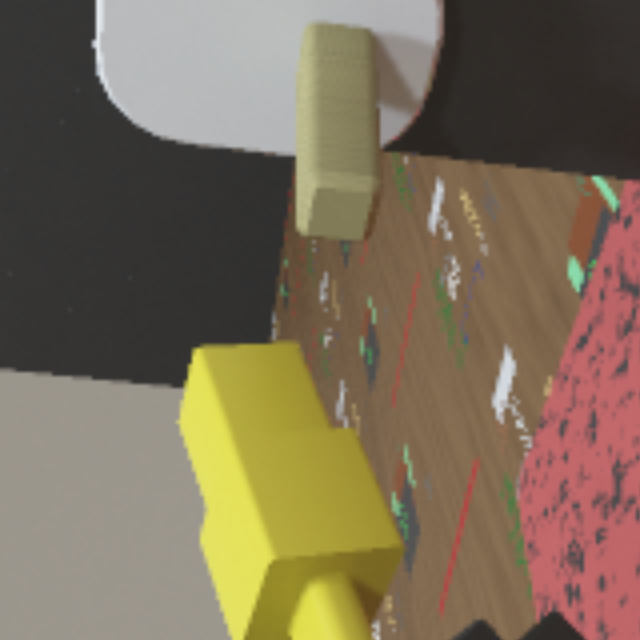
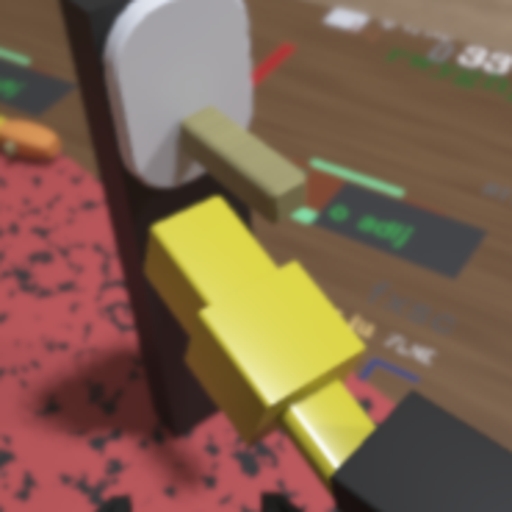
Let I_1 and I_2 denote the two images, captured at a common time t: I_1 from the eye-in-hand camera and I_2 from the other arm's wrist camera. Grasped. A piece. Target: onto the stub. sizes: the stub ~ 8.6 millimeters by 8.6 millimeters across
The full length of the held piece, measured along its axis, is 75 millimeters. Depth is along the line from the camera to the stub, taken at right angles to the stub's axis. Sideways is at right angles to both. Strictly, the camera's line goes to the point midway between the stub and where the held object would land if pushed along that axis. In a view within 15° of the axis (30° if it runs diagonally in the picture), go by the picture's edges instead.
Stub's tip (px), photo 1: (339, 214)
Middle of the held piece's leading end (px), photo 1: (237, 383)
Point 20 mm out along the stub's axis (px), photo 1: (342, 342)
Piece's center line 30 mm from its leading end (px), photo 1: (309, 578)
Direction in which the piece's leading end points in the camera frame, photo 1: [-0.28, -0.83, 0.49]
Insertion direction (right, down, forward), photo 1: [0.02, -0.83, 0.56]
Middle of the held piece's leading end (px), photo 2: (180, 234)
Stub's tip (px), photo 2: (291, 202)
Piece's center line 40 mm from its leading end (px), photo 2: (332, 433)
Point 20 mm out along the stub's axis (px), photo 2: (367, 261)
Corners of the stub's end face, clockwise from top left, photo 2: (276, 196), (304, 180), (304, 207), (278, 222)
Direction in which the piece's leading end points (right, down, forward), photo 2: [-0.56, -0.74, 0.36]
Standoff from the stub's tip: 2 mm
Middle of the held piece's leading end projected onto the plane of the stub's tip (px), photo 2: (173, 228)
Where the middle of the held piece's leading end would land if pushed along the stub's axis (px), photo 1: (237, 371)
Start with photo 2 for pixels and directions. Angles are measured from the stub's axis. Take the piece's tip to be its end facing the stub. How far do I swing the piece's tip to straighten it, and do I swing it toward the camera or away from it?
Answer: 14°, away from the camera
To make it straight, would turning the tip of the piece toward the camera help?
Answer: No
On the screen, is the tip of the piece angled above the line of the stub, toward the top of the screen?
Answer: Yes
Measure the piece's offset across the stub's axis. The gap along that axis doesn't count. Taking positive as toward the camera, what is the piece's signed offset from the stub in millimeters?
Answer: +20 mm
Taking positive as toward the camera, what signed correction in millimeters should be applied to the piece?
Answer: -20 mm
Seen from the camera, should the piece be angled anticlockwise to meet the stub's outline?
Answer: Yes
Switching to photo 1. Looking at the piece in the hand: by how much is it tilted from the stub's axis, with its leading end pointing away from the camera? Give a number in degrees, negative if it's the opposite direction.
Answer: -4
